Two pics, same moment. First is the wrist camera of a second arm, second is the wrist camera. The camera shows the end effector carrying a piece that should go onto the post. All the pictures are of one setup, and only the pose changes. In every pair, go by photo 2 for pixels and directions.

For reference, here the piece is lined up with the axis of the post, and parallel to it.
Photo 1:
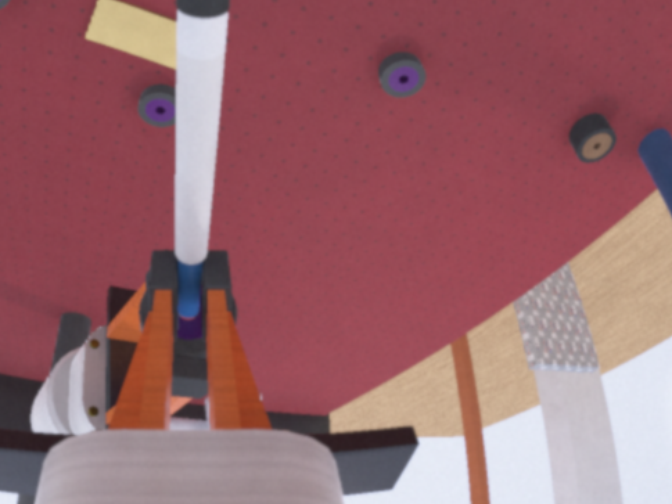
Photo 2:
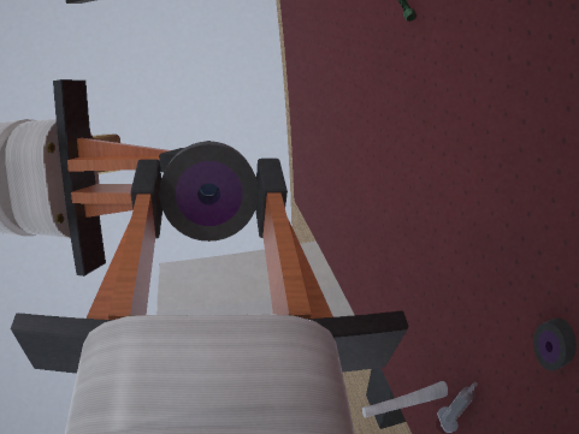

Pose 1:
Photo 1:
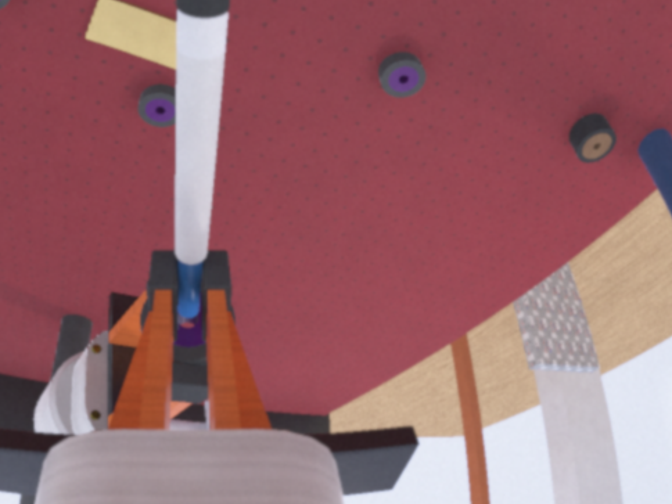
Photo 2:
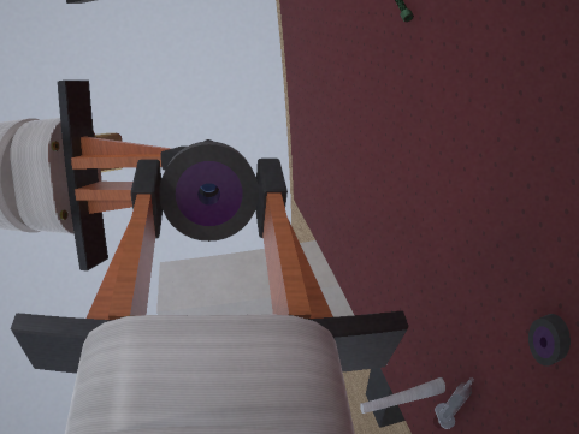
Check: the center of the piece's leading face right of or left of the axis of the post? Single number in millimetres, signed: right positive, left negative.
0
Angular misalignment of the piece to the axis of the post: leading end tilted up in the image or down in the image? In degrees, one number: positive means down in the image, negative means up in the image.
0
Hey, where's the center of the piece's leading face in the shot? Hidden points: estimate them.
[208, 187]
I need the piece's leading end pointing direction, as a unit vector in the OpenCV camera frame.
[0.02, -0.16, 0.99]

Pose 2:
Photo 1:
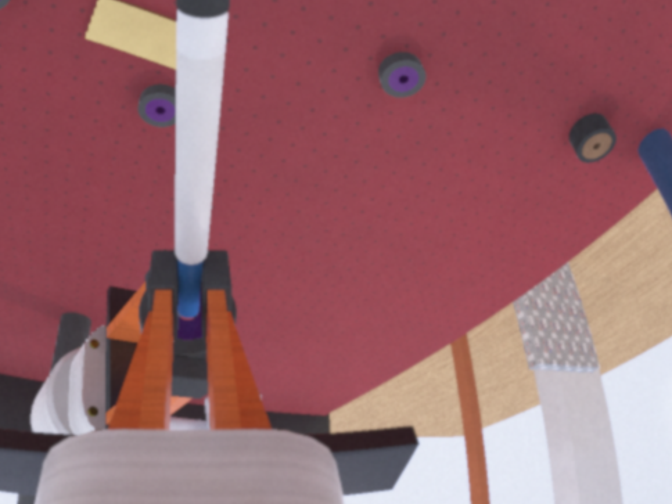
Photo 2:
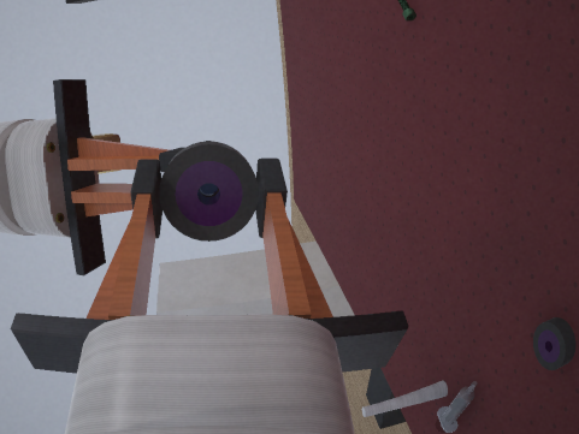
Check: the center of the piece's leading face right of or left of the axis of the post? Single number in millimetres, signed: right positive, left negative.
0
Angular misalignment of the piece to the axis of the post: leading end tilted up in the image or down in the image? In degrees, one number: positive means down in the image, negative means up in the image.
0
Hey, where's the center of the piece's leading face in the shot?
[209, 187]
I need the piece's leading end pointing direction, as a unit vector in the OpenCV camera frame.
[0.03, -0.16, 0.99]

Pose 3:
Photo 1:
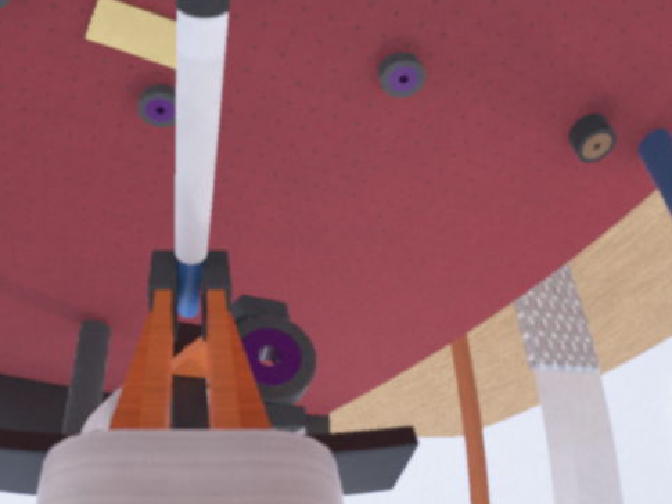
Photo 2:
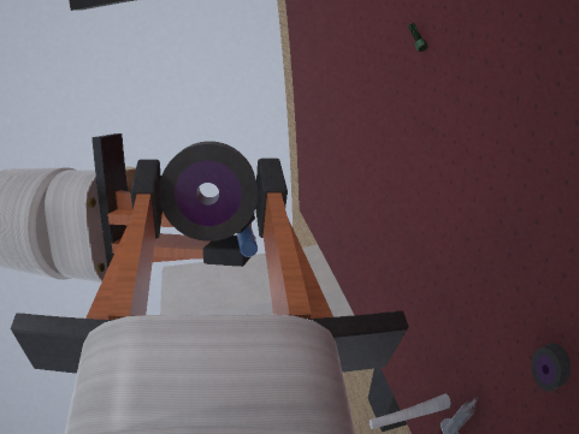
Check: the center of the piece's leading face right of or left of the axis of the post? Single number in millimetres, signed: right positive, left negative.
-11
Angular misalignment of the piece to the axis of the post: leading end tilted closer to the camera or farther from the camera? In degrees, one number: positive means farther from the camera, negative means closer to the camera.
1
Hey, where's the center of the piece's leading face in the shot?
[209, 187]
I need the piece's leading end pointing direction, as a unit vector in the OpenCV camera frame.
[0.09, -0.15, 0.98]
